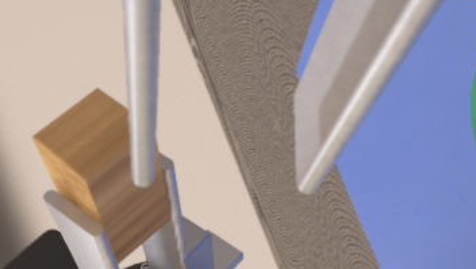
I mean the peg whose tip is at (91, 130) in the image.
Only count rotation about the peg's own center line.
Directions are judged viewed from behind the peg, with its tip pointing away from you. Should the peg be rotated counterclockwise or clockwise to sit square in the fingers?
clockwise
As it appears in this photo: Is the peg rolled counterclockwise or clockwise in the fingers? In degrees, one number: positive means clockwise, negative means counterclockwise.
4
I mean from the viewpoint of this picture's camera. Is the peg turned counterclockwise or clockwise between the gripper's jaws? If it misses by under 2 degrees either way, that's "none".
clockwise
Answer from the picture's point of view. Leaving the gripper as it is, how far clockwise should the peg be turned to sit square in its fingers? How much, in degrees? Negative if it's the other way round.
-4
